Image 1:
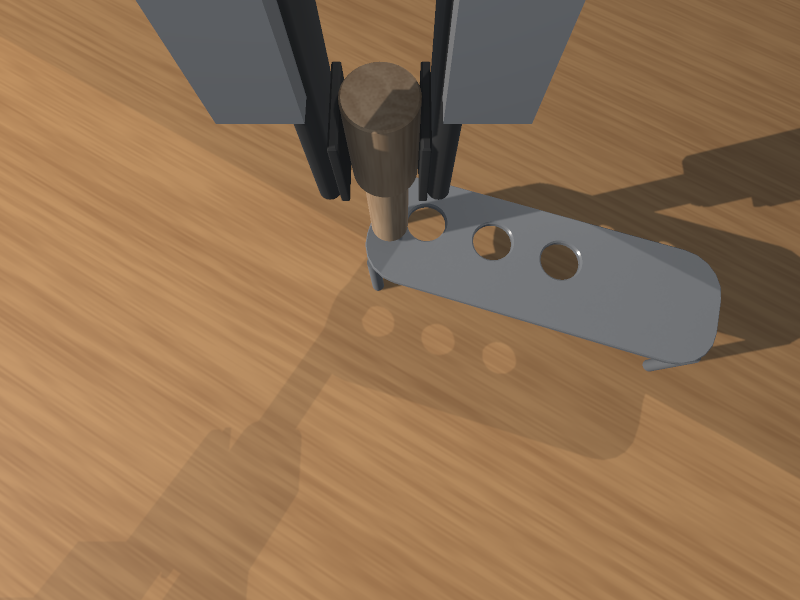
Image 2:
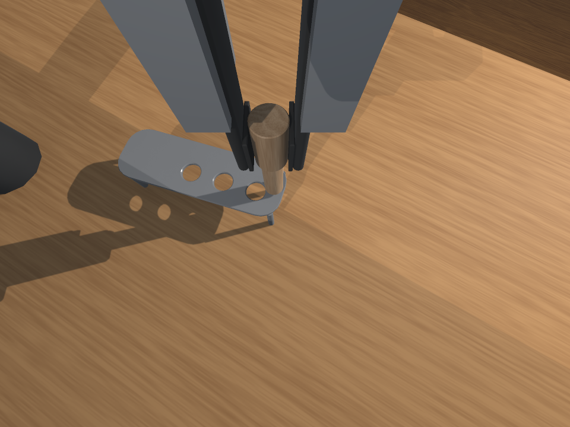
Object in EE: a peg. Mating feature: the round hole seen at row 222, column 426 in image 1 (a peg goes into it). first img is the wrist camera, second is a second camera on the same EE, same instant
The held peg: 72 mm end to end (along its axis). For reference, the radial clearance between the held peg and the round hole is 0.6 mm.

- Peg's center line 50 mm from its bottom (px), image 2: [270, 148]
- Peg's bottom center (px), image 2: [274, 186]

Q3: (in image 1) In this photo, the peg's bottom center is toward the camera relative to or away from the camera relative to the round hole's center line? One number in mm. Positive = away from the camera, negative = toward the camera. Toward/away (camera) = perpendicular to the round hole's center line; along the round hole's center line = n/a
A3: -2.4

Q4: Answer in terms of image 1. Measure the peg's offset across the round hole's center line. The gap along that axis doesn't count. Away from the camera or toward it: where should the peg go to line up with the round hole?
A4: Away from it
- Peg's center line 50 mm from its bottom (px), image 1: [384, 150]
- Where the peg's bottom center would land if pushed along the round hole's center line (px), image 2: [274, 188]
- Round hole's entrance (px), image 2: [255, 190]
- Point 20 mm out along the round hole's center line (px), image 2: [252, 179]
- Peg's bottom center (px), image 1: [389, 224]
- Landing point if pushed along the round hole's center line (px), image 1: [390, 227]

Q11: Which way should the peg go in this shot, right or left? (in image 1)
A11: It should go right.

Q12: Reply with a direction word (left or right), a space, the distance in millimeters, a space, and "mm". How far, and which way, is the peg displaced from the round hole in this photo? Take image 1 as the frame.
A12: left 13.7 mm
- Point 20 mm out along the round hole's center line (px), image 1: [429, 198]
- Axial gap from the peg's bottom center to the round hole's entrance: 3.2 mm

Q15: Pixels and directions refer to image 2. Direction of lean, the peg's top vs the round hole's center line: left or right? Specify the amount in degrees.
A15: 0 degrees
